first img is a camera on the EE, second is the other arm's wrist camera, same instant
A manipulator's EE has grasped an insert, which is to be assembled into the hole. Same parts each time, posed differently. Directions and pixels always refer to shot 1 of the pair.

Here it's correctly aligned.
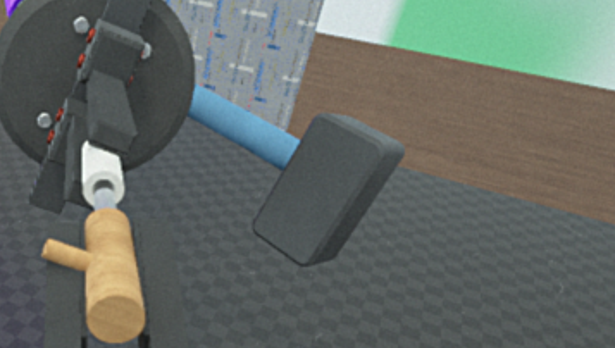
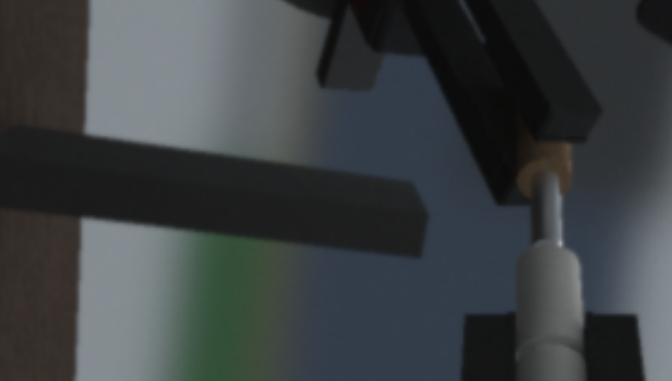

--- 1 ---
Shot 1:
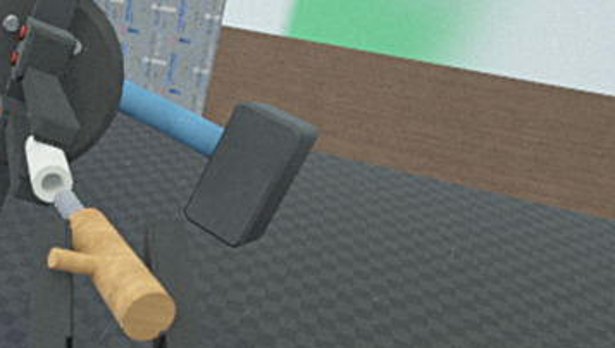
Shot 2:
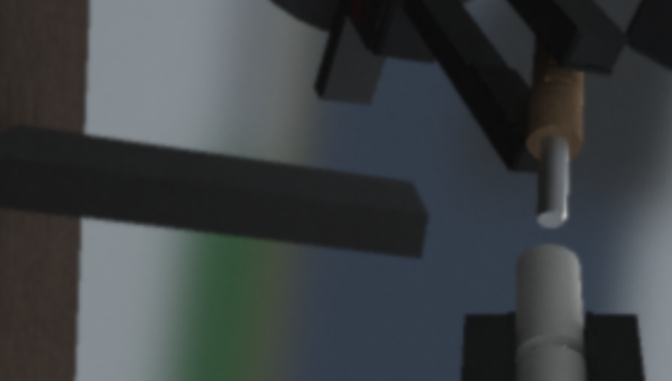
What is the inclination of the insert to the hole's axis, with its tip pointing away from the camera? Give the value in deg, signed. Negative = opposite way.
-3

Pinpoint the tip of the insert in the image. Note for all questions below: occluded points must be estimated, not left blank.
(62, 197)

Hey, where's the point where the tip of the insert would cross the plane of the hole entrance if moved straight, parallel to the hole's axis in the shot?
(58, 182)
